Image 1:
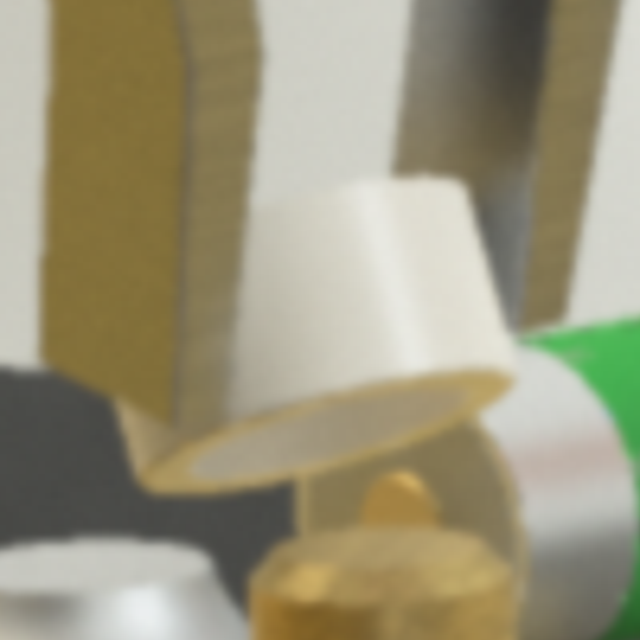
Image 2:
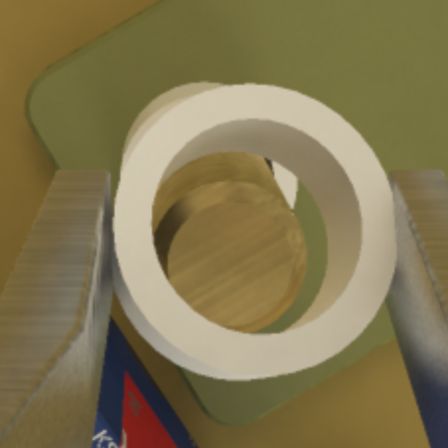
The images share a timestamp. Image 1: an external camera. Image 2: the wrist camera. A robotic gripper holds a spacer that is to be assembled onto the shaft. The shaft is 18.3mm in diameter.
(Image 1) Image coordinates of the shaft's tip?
[379, 547]

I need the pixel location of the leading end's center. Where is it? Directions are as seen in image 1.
[329, 433]

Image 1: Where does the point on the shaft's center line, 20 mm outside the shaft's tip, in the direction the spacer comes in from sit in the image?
[369, 260]

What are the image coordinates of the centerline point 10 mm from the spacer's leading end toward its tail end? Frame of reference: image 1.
[291, 296]

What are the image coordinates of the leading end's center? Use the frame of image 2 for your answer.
[235, 244]

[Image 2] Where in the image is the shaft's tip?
[230, 264]

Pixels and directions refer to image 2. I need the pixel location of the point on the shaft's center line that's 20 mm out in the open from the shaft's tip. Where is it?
[246, 329]

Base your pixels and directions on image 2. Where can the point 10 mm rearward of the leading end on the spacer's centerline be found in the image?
[251, 229]

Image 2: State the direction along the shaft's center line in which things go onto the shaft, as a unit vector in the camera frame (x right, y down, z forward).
[-0.05, -0.05, 1.00]

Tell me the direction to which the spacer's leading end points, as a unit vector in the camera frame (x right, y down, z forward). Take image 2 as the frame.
[-0.12, 0.37, 0.92]

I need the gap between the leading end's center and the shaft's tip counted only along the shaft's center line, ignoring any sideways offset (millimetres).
8 mm

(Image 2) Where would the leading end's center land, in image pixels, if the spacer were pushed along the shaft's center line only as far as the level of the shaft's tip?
[229, 225]

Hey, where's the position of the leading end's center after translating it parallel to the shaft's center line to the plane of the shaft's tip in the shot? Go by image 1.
[333, 540]

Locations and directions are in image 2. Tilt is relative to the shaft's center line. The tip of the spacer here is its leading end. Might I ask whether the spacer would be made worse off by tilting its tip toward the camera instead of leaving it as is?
No

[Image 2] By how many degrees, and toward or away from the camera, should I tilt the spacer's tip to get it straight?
23 degrees, toward the camera.

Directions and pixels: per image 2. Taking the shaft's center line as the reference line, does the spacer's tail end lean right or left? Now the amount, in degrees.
right, 11 deg

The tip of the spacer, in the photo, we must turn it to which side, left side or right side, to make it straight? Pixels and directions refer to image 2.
right

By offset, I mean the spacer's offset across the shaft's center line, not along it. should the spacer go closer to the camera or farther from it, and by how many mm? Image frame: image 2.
farther from the camera, 4 mm

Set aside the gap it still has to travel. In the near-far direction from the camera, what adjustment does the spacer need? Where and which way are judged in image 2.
Move it farther from the camera.

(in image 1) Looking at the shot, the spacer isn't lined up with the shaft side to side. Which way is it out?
Left

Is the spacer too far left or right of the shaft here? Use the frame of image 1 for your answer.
left
